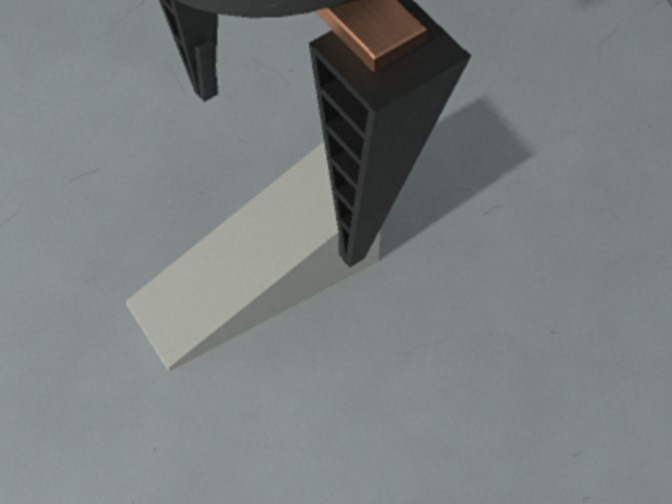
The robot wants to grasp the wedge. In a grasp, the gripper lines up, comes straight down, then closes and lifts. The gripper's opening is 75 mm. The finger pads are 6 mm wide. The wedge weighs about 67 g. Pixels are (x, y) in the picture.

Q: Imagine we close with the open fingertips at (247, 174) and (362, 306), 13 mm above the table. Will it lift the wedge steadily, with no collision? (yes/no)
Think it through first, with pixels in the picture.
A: Way in: clear.
The fingers overlap it by 22 mm from their tips.
Width at the pads: 33 mm
Once gripped, the pads press on it about 5° from head-on.
Weight: about 67 g
Center of mass: (283, 246), 9 mm horizontally from the middle of where it's gripped
The pads can hold that.
Answer: yes
